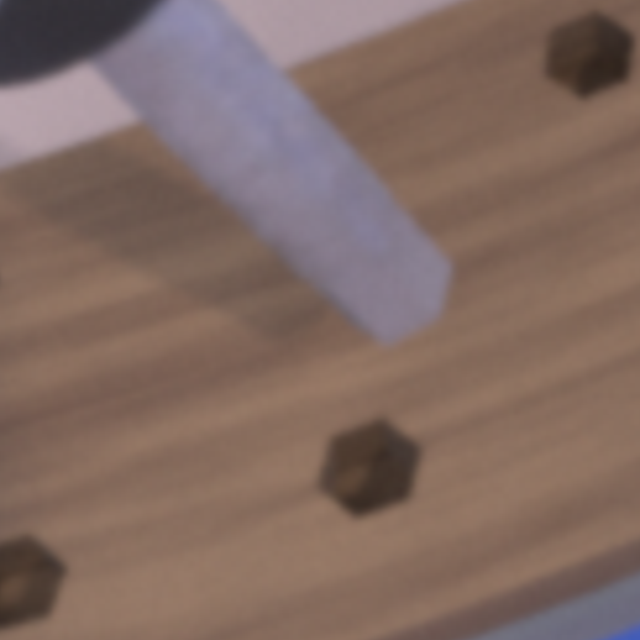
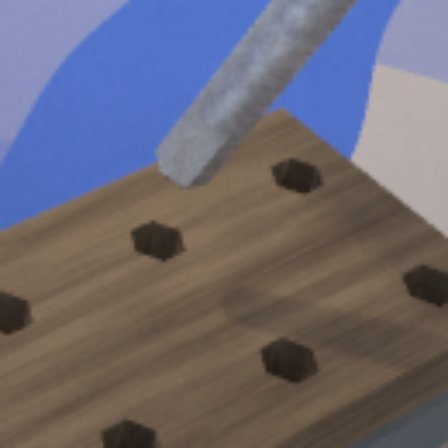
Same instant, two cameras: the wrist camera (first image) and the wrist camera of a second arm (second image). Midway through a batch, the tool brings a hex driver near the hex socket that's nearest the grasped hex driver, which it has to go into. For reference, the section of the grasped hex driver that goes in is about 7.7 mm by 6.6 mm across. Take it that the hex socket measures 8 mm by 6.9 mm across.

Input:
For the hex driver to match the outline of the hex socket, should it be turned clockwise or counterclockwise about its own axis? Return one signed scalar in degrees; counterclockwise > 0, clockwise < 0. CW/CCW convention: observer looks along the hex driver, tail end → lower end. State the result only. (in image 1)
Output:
0.0
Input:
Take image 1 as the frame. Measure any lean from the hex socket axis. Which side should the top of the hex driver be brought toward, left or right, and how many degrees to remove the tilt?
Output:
Right, 19.3°
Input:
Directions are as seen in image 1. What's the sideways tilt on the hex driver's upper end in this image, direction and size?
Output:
Left, 19.3°
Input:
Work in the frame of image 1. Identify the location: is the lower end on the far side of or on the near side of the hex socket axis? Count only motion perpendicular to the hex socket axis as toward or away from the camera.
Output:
Far side
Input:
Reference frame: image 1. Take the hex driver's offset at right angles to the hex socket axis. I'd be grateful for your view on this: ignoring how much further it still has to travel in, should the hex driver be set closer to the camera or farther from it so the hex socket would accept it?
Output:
closer
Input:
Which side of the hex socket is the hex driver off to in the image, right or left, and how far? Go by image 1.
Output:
Right, 3.9 mm
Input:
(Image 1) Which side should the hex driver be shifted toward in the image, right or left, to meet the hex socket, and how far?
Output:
Left, 3.9 mm
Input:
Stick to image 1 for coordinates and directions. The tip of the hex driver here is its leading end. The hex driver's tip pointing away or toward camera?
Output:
toward
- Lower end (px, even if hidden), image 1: (403, 297)
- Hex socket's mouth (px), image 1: (369, 468)
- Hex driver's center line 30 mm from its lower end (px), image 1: (191, 71)
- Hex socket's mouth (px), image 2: (158, 240)
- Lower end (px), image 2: (178, 170)
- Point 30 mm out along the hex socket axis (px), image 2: (199, 65)
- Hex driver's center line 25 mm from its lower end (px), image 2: (294, 25)
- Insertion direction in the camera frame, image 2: [-0.06, 0.72, 0.69]
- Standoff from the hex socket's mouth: 18.4 mm
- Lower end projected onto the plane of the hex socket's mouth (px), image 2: (153, 274)
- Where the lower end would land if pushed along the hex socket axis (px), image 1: (414, 390)
